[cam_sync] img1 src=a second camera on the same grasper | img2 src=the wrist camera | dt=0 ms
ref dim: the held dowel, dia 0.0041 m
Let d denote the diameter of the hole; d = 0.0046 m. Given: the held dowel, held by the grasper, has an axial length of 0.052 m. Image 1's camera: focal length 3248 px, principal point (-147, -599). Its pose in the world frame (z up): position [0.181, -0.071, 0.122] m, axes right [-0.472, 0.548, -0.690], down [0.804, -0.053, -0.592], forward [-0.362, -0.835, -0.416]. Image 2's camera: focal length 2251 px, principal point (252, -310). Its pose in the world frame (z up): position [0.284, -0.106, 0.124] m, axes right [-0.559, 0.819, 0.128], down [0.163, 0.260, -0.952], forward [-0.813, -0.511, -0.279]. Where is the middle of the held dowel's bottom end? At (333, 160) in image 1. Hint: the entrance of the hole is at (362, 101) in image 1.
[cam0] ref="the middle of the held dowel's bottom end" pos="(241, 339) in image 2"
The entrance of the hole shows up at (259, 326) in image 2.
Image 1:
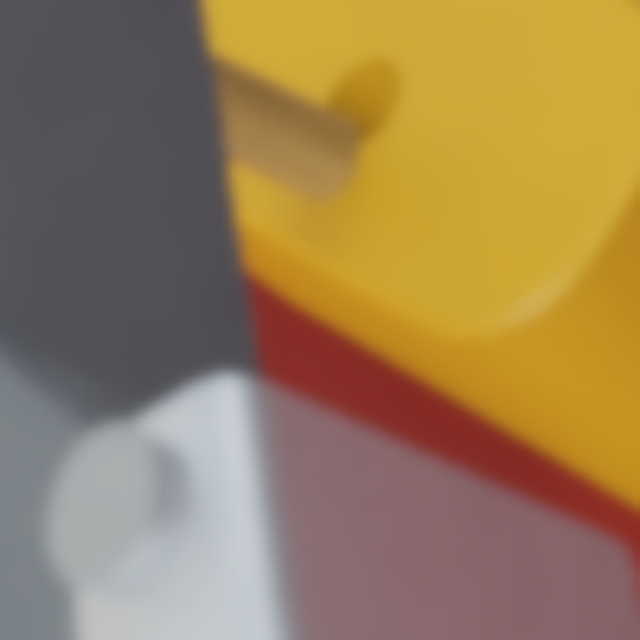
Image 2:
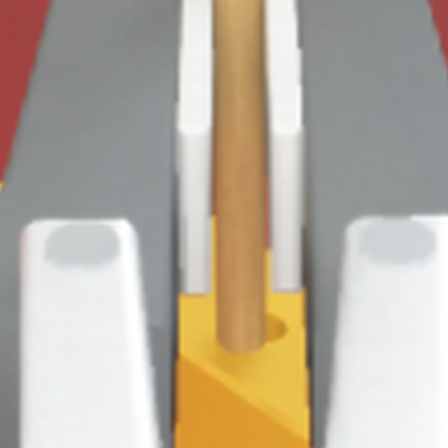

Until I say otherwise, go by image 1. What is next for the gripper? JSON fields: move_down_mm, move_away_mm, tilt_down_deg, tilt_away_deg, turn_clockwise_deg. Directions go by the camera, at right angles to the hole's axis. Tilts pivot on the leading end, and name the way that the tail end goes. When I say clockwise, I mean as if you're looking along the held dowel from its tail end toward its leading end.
{"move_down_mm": -2.9, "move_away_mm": 1.4, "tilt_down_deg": -10, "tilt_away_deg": 0, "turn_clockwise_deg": 0}
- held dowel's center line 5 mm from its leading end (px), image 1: (253, 121)
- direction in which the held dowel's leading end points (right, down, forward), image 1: [0.78, 0.46, 0.42]
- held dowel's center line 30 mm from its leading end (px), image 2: (238, 15)
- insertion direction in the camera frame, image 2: [-0.13, 0.95, 0.28]
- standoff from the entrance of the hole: 0.000 m
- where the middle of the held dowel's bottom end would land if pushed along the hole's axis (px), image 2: (241, 344)
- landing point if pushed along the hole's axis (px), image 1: (339, 165)
